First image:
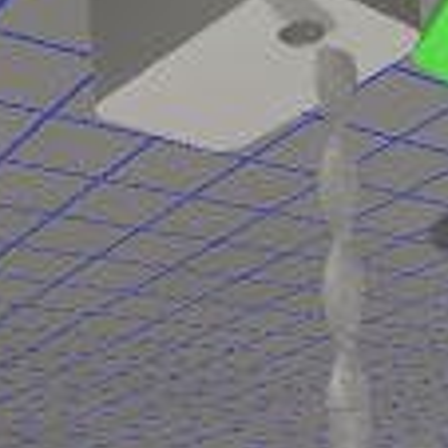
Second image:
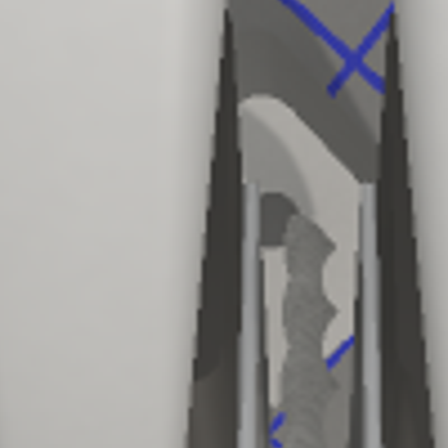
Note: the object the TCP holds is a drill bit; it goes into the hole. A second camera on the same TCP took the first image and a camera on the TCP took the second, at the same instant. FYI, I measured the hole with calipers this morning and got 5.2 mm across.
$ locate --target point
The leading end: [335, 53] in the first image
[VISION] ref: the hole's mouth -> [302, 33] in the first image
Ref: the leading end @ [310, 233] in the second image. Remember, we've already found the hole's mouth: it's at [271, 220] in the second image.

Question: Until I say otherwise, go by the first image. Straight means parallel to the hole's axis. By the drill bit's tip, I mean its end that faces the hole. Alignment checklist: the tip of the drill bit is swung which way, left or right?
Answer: right
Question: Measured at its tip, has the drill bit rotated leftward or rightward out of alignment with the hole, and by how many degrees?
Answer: Rightward, 4°
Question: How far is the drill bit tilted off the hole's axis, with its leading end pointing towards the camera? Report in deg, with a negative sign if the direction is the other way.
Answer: 1
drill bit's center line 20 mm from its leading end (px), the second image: [310, 345]
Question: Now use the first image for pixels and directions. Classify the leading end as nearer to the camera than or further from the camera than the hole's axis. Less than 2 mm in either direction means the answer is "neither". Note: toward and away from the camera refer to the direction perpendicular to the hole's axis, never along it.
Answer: neither
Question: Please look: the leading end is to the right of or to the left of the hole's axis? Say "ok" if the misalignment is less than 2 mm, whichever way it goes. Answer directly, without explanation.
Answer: right
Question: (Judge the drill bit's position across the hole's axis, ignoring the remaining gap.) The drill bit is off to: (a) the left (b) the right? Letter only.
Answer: b
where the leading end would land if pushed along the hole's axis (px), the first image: [332, 31]
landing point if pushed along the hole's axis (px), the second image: [308, 221]
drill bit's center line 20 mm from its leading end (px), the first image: [342, 231]
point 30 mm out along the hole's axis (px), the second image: [288, 384]
